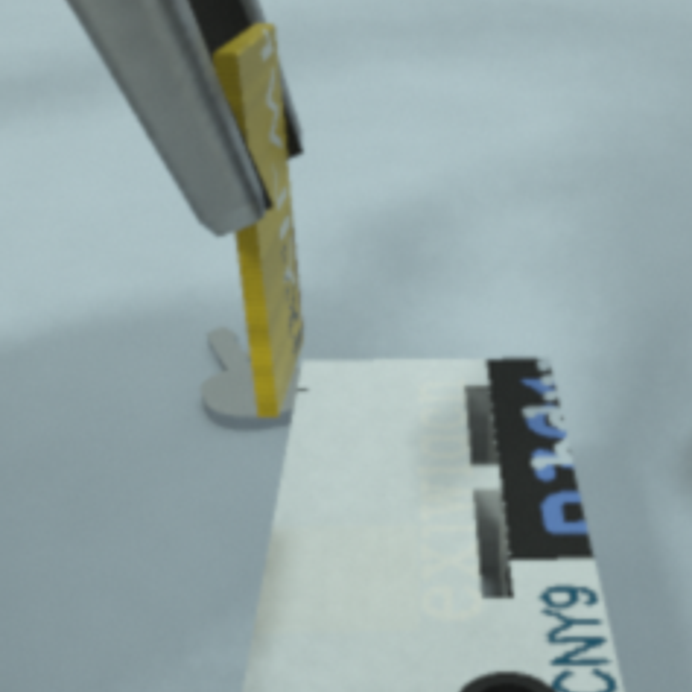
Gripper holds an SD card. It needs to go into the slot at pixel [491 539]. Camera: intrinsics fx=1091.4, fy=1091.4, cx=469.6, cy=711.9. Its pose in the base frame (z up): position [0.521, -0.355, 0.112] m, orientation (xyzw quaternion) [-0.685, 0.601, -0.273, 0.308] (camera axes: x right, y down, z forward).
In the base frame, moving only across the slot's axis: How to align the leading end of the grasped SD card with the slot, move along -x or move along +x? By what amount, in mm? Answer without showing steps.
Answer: +x, 7.5 mm

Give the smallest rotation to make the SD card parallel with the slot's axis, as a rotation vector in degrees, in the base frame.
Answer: [1, -4, 0]

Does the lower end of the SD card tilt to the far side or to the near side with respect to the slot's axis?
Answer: near side

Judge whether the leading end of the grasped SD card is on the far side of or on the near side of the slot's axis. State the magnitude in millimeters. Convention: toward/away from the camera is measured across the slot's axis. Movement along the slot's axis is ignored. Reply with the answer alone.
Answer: near side, 2.8 mm

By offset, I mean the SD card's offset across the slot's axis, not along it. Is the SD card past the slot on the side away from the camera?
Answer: No

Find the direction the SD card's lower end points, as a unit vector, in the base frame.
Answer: [-0.07, -0.02, -1.00]

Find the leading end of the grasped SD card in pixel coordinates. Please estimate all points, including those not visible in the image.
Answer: (283, 376)

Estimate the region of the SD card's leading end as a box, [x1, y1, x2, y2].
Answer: [257, 339, 304, 418]

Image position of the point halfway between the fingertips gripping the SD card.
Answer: (264, 188)

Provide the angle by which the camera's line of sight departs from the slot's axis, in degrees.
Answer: 58°

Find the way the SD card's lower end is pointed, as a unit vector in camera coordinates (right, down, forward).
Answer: [0.00, 0.80, 0.61]

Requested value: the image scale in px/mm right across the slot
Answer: 7.8

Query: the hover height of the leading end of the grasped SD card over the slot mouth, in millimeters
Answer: 23.9 mm

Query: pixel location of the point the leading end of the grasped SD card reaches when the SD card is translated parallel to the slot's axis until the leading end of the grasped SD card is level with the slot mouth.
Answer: (303, 558)

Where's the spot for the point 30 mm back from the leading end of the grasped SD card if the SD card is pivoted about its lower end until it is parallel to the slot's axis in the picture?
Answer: (247, 65)
